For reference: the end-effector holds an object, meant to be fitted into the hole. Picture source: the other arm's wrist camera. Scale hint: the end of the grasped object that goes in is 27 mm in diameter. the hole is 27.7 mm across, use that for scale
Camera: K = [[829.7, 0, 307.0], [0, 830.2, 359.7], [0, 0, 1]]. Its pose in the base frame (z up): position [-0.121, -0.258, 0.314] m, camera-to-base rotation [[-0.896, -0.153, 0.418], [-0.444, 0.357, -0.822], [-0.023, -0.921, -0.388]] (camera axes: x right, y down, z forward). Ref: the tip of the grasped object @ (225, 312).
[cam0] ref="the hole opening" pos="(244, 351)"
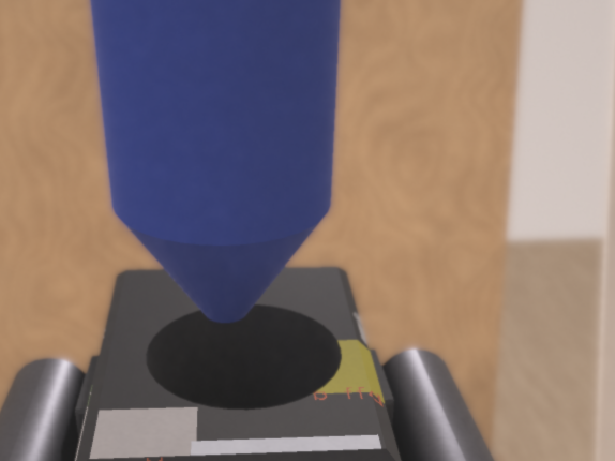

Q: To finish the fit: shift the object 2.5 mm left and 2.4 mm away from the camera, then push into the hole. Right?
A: No. That move goes the wrong way. Shift the object 2.5 mm right and 2.4 mm away from the camera. Then guide it straight in.
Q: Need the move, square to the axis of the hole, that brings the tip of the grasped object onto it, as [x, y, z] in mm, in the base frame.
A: [-0.9, -3.3, 0.4]
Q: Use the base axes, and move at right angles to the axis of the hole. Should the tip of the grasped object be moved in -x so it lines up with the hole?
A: Yes
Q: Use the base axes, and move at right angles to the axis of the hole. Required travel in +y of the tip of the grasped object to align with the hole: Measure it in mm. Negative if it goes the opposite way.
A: -3.3
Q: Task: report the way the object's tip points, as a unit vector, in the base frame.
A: [0.13, -0.14, -0.98]
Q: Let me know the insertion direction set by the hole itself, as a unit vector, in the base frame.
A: [0.13, -0.14, -0.98]
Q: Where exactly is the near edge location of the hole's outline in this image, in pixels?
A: (246, 409)
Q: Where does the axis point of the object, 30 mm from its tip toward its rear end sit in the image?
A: (219, 85)
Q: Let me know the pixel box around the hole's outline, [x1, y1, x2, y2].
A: [146, 304, 341, 409]
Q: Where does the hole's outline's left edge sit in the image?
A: (146, 353)
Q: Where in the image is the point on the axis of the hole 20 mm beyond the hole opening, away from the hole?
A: (242, 221)
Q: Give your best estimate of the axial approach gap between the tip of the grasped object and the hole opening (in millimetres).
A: 7.9 mm
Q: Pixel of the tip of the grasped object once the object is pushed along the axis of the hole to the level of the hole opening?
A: (227, 361)
